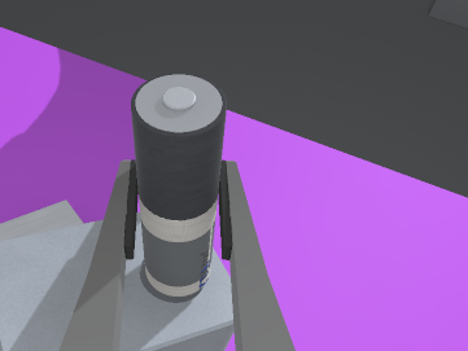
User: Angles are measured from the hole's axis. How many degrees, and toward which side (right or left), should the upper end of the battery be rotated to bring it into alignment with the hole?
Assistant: 9° to the right

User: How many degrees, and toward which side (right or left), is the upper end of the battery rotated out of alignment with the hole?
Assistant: 9° to the left

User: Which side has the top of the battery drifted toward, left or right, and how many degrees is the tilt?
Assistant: Left, 9°

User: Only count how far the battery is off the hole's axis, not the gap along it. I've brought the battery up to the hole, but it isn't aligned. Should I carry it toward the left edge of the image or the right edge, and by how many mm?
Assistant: The left edge, 1 mm

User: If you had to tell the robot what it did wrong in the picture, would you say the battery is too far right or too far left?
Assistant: I'd say it's too far right.

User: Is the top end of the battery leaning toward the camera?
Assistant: Yes

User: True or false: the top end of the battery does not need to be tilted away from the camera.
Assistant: False

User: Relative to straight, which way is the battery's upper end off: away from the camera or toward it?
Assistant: Its upper end is off toward the camera.
